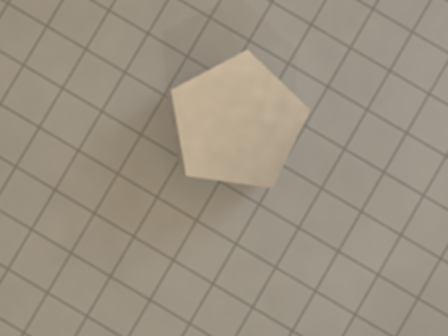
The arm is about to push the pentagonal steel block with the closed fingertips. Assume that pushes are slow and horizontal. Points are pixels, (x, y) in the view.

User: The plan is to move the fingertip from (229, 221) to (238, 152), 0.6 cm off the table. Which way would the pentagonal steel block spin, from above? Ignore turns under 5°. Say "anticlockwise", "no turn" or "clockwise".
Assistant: anticlockwise
